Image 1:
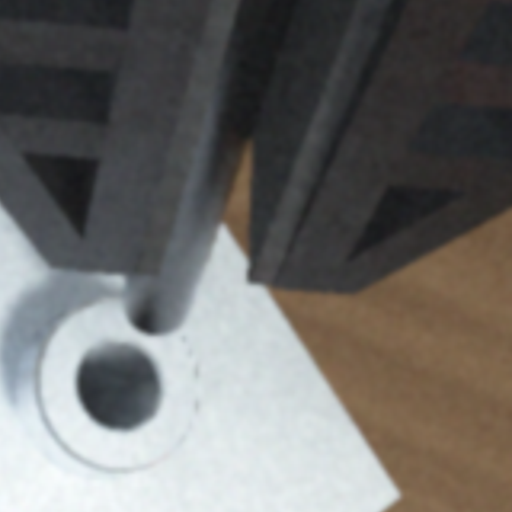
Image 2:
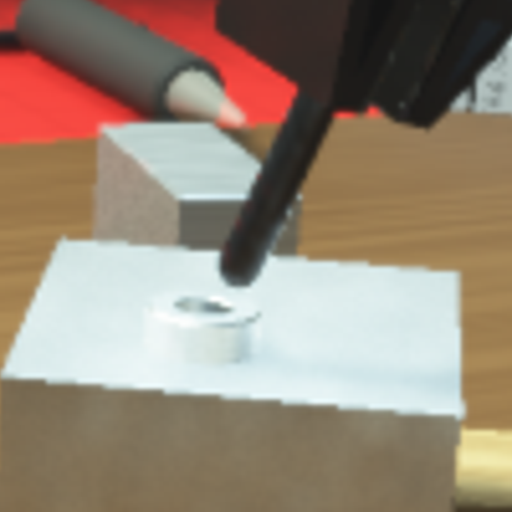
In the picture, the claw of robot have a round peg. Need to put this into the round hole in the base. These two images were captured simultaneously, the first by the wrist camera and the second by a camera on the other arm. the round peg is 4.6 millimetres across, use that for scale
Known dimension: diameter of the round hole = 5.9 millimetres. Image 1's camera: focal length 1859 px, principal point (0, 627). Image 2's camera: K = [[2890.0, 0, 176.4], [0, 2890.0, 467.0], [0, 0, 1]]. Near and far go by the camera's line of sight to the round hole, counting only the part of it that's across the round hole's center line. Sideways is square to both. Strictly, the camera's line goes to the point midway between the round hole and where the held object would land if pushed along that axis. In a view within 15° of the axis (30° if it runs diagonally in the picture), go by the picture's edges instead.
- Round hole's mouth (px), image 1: (119, 384)
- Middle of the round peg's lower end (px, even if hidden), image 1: (152, 316)
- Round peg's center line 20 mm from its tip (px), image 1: (200, 154)
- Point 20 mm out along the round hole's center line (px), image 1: (242, 334)
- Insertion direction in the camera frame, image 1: [-0.28, 0.02, 0.96]
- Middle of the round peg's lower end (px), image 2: (230, 285)
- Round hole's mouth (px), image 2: (204, 305)
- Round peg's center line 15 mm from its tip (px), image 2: (292, 154)
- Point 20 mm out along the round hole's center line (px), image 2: (217, 116)
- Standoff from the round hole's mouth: 0.0034 m
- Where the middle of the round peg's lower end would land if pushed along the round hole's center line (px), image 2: (228, 317)
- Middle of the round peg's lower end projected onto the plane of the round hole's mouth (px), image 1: (134, 325)
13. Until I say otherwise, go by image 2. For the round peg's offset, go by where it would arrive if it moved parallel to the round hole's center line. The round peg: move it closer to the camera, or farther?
Farther
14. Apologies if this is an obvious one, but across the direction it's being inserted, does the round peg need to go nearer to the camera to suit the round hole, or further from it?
further
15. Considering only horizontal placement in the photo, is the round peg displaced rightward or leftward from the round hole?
It's displaced rightward.
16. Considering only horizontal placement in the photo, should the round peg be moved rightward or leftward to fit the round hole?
It should be moved leftward.
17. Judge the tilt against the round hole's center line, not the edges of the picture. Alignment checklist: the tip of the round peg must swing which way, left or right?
right
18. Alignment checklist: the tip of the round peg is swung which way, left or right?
left
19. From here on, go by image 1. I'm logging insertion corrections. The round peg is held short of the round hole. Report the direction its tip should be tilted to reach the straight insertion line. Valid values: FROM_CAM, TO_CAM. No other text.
TO_CAM
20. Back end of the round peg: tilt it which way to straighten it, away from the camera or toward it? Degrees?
Away from the camera, 5.4°
